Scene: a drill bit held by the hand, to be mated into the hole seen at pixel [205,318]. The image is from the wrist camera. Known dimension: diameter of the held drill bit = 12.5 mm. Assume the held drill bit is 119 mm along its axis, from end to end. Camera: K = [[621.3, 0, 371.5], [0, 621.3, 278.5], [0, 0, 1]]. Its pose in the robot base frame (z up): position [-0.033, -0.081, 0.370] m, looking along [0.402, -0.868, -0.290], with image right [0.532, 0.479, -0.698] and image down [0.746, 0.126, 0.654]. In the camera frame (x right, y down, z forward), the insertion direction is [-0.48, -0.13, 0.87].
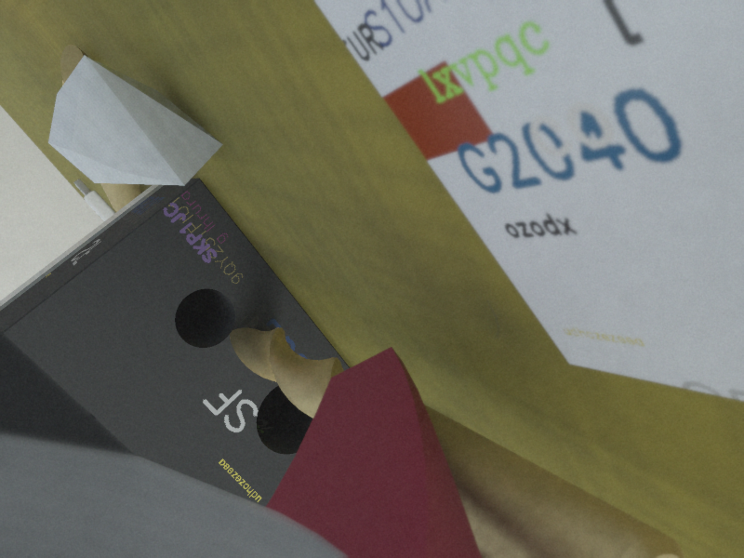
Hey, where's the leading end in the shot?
(252, 339)
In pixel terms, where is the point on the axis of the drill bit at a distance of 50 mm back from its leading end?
(333, 393)
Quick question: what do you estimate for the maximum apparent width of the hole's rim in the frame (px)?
62 px
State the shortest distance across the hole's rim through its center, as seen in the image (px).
57 px
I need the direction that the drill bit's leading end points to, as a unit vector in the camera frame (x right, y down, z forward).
[-0.48, -0.12, 0.87]
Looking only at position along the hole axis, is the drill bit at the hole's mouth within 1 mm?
Yes
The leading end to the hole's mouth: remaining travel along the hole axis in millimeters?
0 mm
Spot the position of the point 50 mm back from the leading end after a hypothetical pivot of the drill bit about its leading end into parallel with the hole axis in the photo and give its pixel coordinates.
(334, 395)
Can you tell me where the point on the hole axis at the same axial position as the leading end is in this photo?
(205, 318)
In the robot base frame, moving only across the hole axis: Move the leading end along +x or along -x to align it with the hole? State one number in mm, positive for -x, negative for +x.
12
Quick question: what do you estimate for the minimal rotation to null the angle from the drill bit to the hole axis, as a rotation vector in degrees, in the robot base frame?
[0, 0, 0]
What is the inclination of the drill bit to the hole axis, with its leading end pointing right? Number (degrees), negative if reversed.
0
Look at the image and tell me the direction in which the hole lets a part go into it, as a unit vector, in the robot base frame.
[0.00, -1.00, 0.00]
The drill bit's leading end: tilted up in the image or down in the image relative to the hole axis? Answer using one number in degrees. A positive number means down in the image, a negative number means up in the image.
0
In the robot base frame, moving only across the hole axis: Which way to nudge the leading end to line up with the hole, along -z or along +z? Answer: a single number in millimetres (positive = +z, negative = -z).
5
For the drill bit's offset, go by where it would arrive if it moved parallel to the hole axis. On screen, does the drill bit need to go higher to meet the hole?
Yes
